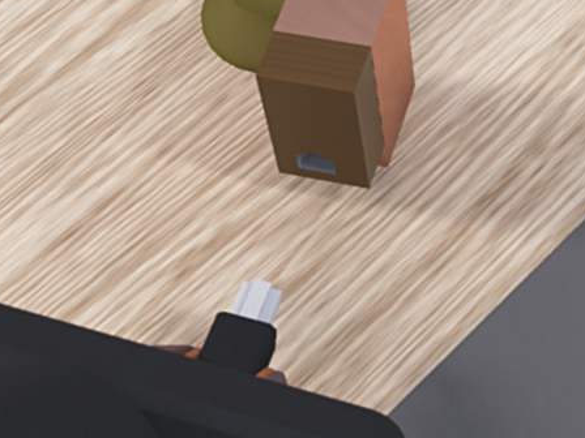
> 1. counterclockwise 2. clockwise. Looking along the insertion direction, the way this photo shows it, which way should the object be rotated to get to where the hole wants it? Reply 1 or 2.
1

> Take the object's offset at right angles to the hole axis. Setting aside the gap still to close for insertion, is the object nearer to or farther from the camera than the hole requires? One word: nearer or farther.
nearer

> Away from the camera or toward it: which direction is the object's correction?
Away from the camera.

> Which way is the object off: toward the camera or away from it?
Toward the camera, 6.2 mm.

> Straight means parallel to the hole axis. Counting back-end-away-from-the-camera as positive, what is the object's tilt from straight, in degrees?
-12 degrees

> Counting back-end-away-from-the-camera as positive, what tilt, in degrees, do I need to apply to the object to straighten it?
12 degrees

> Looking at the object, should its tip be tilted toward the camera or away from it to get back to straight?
toward

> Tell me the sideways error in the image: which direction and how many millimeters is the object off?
Left, 1.9 mm
